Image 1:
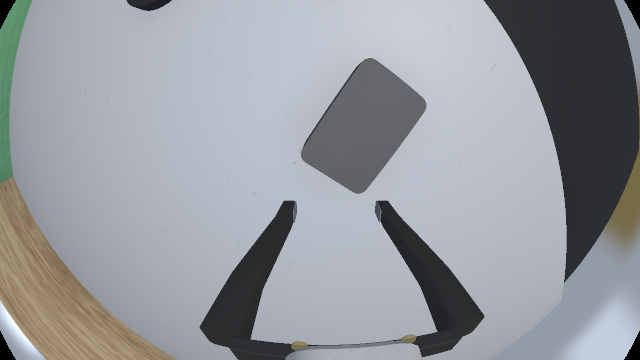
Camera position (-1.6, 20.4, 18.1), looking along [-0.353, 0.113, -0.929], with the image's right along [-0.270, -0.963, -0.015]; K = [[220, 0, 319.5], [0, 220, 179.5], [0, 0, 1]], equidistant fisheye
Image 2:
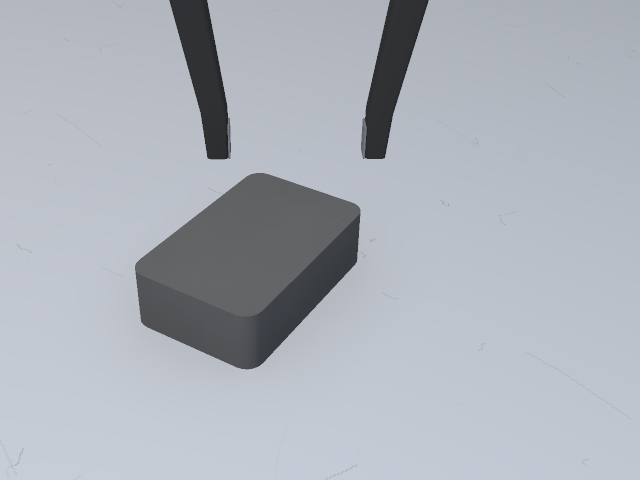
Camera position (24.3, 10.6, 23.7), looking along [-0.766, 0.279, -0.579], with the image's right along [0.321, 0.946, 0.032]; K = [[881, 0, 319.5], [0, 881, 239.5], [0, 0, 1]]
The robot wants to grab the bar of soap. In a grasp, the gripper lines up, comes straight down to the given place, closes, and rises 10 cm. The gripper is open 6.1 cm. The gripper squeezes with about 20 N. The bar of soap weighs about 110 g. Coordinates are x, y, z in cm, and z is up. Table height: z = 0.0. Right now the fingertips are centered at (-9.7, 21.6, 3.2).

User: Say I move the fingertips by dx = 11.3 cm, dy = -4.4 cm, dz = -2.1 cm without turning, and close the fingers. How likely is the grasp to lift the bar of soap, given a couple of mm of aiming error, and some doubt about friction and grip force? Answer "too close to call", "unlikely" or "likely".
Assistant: unlikely
